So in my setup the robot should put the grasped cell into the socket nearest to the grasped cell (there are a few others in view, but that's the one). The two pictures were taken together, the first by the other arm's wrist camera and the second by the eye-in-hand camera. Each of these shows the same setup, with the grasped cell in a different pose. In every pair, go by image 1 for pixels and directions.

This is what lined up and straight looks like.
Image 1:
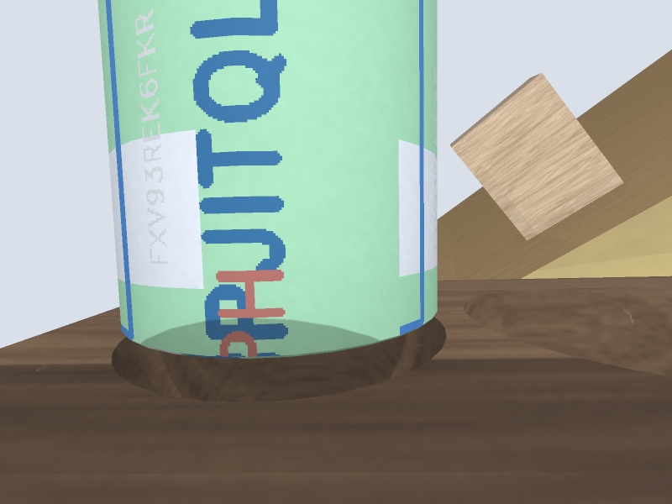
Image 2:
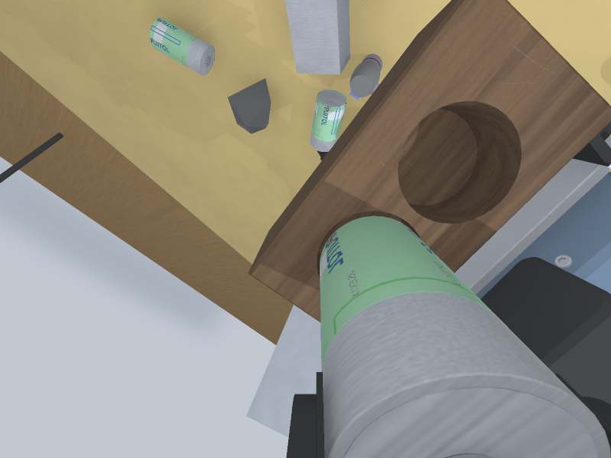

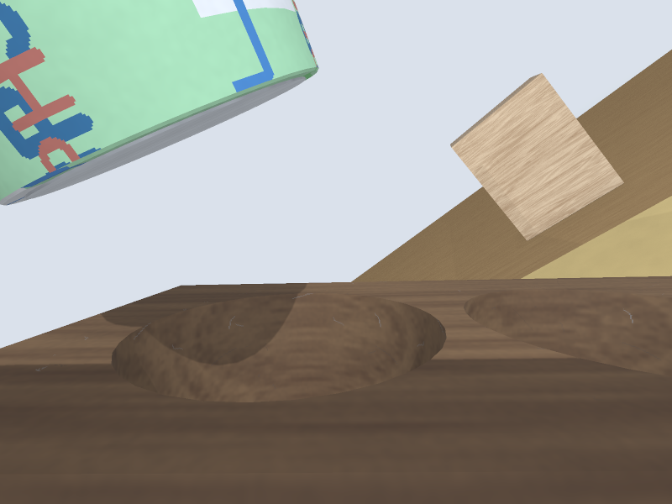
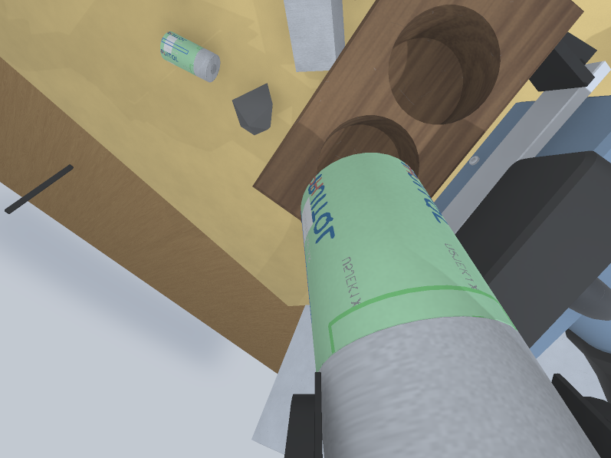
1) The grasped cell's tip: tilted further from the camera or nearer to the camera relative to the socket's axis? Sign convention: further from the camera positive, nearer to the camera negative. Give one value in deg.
16

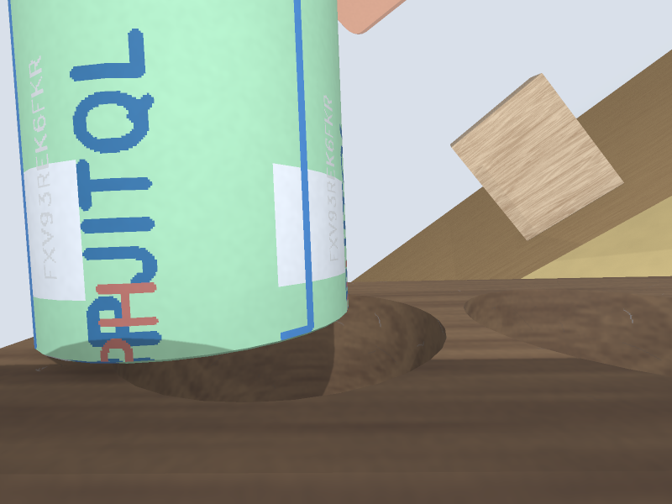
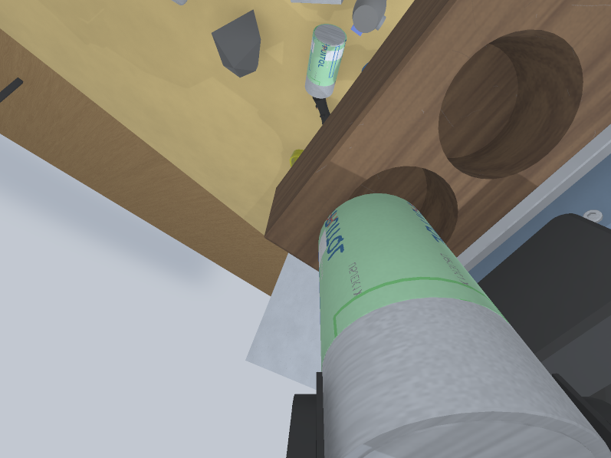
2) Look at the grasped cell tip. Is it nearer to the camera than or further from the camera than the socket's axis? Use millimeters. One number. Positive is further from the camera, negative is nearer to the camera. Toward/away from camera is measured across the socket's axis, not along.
4.6
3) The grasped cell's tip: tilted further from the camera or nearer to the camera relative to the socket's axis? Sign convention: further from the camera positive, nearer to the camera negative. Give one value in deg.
-2

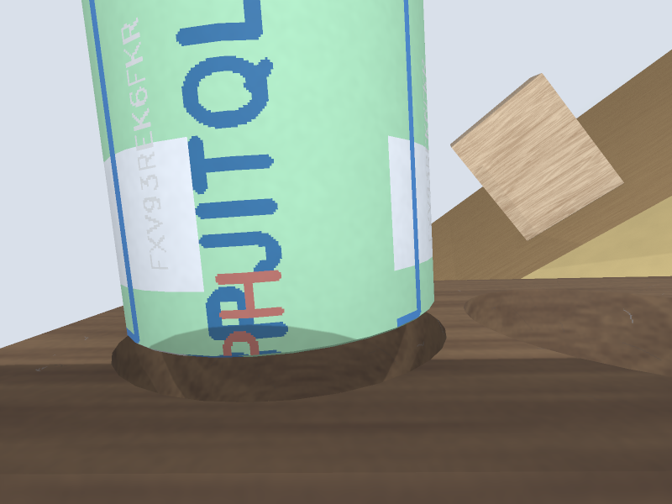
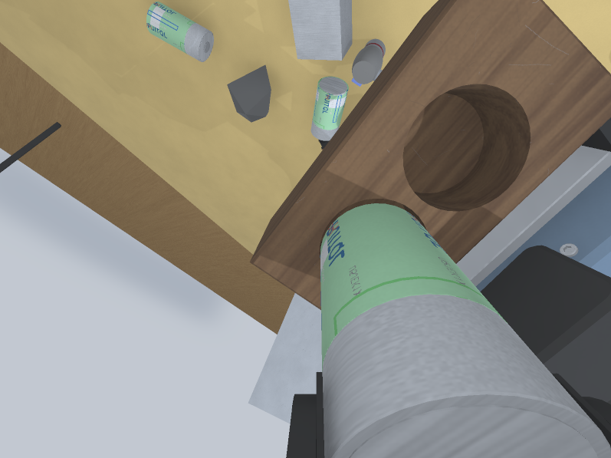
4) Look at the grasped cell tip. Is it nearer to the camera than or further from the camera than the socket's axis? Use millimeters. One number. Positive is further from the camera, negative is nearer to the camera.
0.8
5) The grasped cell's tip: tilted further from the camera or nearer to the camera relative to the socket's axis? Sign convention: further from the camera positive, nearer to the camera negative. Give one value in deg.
1

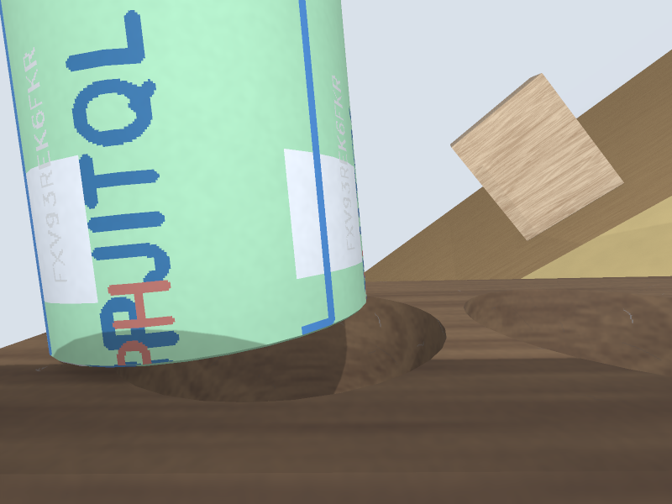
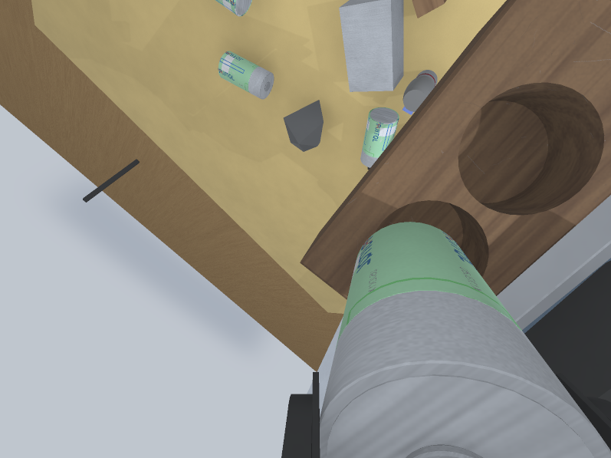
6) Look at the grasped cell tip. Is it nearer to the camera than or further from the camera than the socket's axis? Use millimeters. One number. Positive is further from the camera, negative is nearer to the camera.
2.9
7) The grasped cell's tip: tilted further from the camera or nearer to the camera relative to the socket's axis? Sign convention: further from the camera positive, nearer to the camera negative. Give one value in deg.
-2
